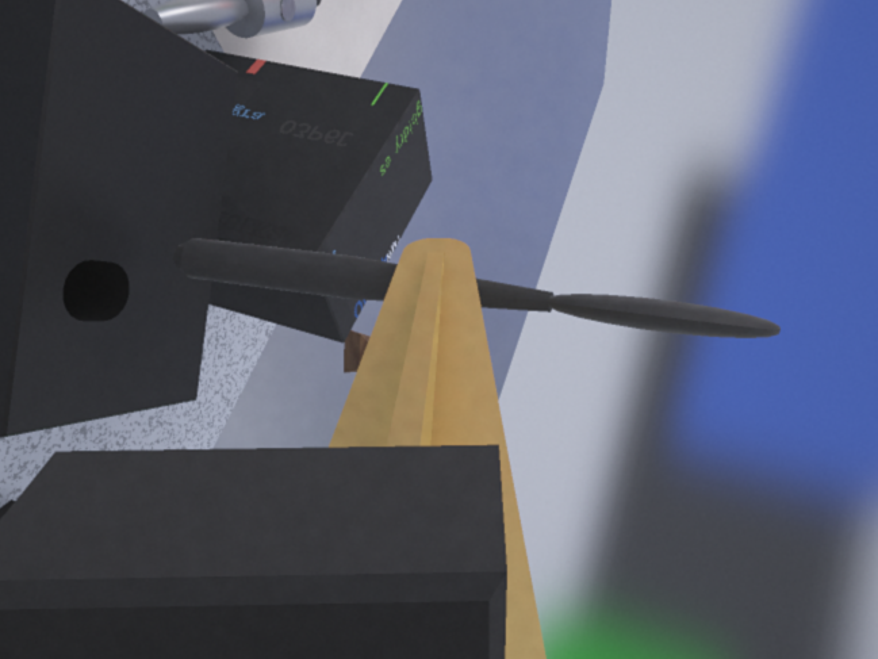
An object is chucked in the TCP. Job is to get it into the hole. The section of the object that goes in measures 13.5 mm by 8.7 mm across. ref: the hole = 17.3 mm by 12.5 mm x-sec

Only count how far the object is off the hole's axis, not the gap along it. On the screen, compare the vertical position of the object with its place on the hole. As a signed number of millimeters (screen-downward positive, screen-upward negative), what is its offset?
-10 mm
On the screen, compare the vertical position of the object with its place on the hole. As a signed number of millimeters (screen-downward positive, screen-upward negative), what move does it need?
+10 mm
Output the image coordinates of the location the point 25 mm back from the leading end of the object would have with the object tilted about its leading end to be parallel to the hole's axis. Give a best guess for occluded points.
(288, 269)
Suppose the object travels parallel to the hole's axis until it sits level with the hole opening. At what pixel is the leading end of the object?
(146, 252)
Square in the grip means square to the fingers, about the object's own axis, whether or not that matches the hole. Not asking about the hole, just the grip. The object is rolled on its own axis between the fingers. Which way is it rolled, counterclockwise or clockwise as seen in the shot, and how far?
Clockwise, 28°
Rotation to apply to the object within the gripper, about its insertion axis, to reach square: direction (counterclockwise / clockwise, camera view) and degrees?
counterclockwise, 28°
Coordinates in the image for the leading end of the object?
(185, 256)
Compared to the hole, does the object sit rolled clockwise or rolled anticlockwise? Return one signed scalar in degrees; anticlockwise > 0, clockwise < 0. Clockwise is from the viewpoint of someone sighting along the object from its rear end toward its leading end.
1
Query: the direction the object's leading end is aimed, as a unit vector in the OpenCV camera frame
[-0.97, -0.12, 0.23]
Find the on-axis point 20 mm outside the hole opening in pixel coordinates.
(181, 303)
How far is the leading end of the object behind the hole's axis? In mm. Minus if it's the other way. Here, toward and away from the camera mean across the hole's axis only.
12
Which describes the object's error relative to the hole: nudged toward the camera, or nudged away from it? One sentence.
It's nudged away from the camera.
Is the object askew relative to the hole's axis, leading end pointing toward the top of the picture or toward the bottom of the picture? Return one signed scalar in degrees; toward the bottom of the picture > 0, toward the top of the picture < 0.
0
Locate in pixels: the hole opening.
(98, 291)
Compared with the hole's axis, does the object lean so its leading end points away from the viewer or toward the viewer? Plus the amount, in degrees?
0°
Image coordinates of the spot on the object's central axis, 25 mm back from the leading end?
(288, 269)
